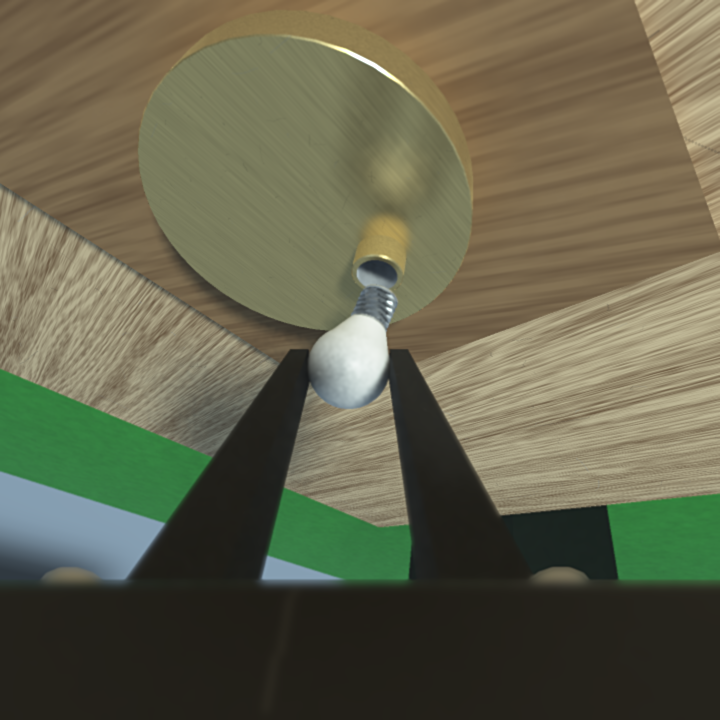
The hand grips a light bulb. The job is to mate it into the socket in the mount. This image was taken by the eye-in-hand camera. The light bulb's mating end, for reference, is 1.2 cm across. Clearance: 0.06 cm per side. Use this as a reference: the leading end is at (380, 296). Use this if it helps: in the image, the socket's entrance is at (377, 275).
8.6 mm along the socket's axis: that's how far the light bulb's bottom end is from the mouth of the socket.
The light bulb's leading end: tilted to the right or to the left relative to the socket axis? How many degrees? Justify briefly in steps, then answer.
Leading end at (380, 296)
30 mm back along its center line: (344, 378)
If it were straight, that would be at (365, 376)
The difference has a component of 20.8 px to the left
At about 3.62 px/mm, that's 20.8 / 3.62 = 5.7 mm
Its back end leans asin(5.7 / 30) = 11° that way, so its leading end points to the right
Answer: Right, 11 deg

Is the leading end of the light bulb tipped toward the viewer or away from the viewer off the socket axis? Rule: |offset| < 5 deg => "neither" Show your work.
If it were straight, the light bulb would be seen about 47° from end-on
It's seen about 57° from end-on
Its back end leans 57 - 47 = 10° away from the viewer, so its leading end points toward the viewer
Answer: Toward
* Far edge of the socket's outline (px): (374, 289)
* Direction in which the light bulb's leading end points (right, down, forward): [0.36, -0.84, 0.41]
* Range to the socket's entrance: 14.1 cm
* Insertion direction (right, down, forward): [0.16, -0.81, 0.56]
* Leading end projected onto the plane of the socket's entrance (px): (384, 276)
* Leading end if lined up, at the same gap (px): (373, 295)
